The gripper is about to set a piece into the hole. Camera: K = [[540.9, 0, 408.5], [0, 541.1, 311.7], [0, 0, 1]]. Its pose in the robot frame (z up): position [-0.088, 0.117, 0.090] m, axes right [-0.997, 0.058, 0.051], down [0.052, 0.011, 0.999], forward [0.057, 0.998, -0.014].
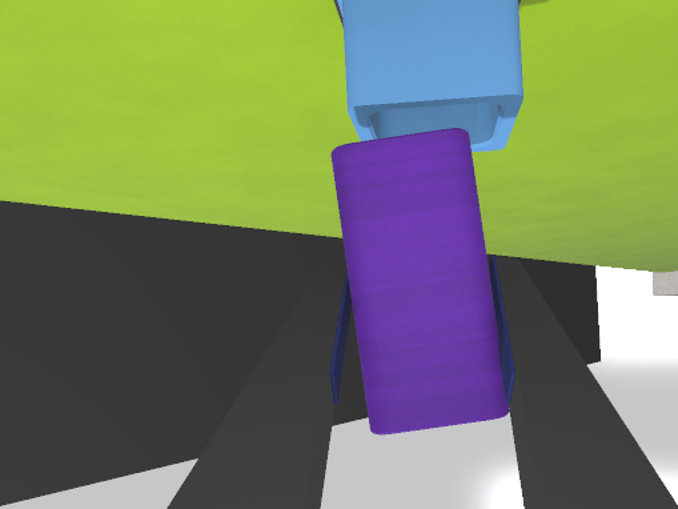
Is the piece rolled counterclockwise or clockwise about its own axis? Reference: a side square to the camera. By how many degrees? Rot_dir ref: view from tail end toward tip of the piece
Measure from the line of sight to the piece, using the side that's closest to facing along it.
clockwise, 1°
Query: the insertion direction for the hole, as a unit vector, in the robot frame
[0.00, 0.00, -1.00]
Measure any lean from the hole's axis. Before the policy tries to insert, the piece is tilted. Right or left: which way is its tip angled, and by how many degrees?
Left, 5 degrees
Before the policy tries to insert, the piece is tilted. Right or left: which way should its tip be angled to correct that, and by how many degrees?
Right, 5 degrees
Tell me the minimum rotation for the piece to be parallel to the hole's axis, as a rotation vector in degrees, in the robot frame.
[1, 5, 0]
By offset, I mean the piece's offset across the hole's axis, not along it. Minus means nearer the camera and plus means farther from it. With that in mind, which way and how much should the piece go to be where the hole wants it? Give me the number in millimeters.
+18 mm
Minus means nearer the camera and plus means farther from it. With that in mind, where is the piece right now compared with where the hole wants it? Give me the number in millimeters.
-18 mm
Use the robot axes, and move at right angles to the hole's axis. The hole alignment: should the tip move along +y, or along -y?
+y
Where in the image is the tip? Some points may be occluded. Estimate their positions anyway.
(400, 156)
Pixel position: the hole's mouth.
(435, 131)
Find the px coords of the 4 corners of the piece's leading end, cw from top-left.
(330, 146), (468, 125), (457, 164), (347, 180)
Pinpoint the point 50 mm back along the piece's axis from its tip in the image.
(432, 374)
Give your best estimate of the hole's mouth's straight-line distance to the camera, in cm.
14.8 cm
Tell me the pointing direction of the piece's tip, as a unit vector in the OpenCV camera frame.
[-0.14, -0.99, 0.01]
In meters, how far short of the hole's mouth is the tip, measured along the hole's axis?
0.011 m
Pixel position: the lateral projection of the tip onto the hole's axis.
(437, 174)
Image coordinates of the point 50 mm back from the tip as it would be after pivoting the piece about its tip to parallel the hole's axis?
(412, 376)
